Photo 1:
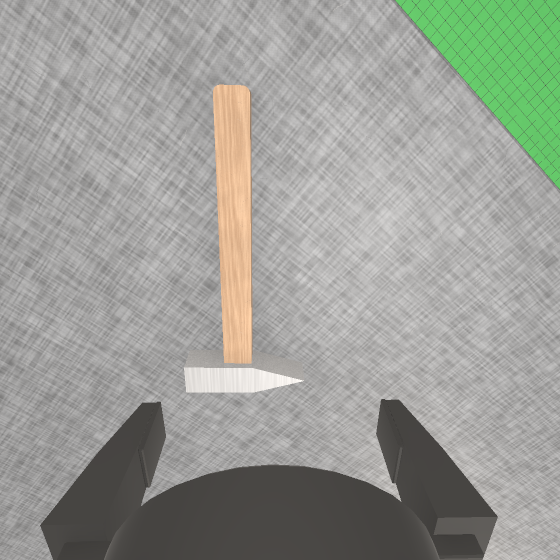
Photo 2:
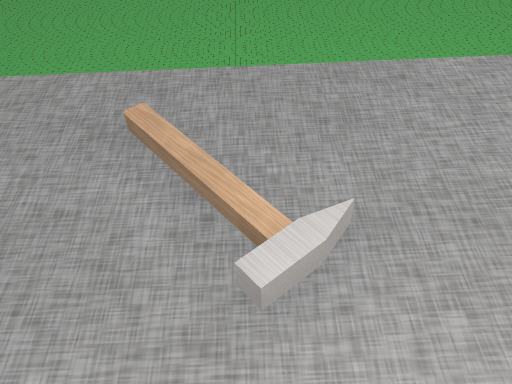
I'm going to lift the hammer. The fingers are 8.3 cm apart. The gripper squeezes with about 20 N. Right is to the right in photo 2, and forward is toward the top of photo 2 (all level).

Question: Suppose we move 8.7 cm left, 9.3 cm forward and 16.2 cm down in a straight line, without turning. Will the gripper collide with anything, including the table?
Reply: Yes
